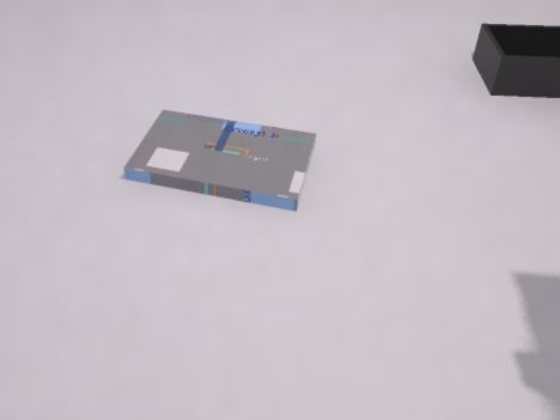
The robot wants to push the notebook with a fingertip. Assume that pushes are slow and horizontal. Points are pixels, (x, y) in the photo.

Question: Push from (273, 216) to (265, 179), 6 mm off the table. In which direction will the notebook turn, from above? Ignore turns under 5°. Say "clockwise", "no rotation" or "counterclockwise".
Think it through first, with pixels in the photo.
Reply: In the photo, it goes mostly up.
The center of mass is at (223, 155).
The push's line passes right of the center of mass.
Pushing up, right of the center of mass, turns it counterclockwise.
Answer: counterclockwise
